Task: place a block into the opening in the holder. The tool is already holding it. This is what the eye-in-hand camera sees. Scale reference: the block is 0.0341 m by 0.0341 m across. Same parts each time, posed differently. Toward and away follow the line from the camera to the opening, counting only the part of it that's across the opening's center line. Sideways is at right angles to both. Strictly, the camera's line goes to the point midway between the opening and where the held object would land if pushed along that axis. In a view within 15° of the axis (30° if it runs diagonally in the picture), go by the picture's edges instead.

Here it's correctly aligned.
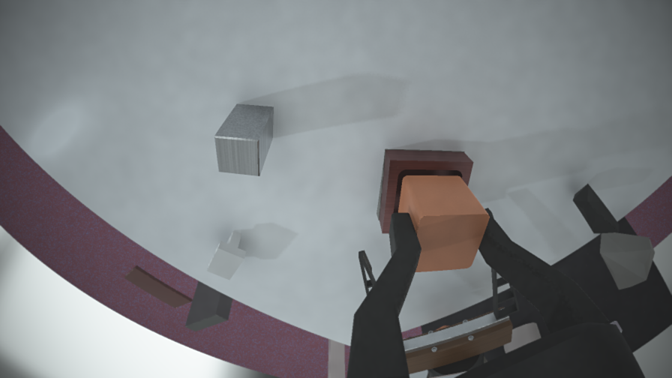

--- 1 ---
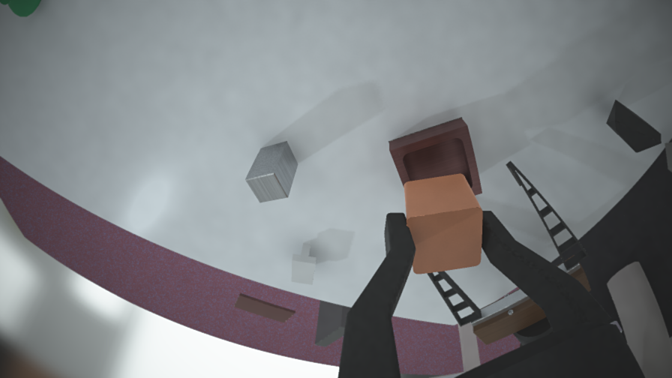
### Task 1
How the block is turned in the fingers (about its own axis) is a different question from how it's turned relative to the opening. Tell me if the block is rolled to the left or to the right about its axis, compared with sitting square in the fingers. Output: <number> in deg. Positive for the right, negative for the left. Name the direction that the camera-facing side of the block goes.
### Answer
-14.6
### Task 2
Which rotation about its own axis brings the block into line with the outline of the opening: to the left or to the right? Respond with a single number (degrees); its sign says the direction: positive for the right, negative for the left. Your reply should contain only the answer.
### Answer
-9.6
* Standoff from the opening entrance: 0.020 m
